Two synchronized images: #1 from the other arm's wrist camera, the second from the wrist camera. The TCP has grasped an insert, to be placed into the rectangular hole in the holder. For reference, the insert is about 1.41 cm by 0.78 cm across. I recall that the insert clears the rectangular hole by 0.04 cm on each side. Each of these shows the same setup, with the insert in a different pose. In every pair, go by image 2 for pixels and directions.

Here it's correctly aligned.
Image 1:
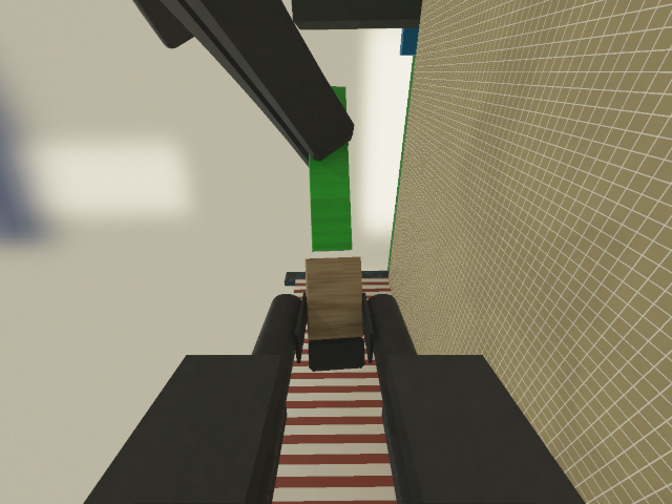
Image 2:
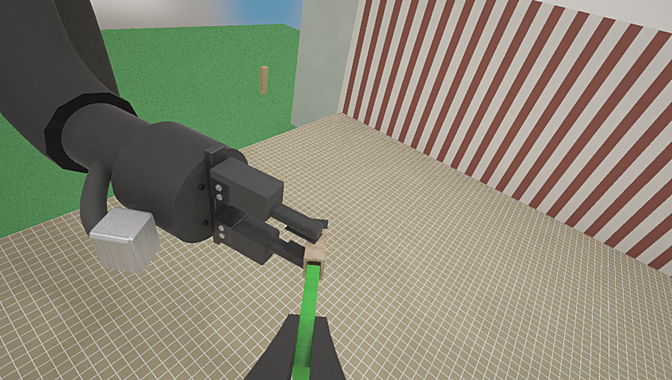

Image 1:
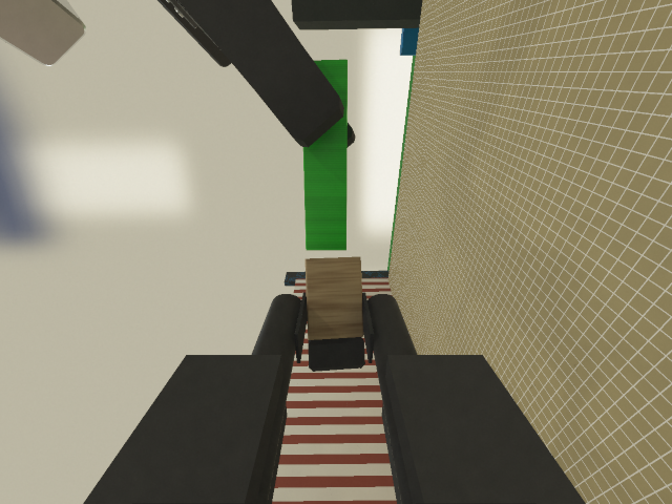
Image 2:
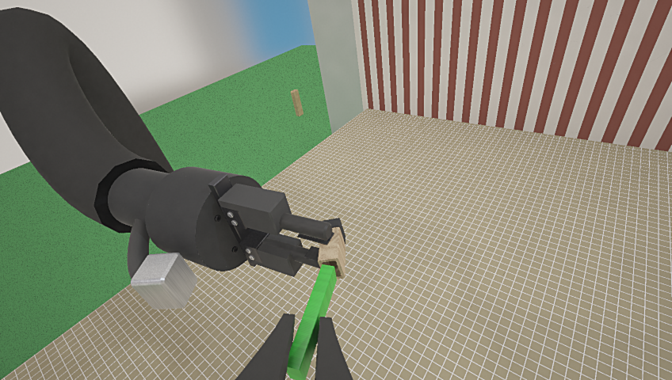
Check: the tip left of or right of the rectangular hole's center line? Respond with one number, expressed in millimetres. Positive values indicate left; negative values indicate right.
1.3
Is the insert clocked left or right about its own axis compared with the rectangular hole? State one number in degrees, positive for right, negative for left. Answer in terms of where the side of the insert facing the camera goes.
8
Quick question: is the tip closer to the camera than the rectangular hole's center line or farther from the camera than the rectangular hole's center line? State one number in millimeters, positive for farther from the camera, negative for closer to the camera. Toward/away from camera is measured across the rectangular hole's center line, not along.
-1.4
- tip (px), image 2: [329, 272]
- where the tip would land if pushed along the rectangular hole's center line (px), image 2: [329, 268]
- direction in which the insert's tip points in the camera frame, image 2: [0.27, -0.62, 0.74]
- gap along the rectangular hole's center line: 3.5 mm
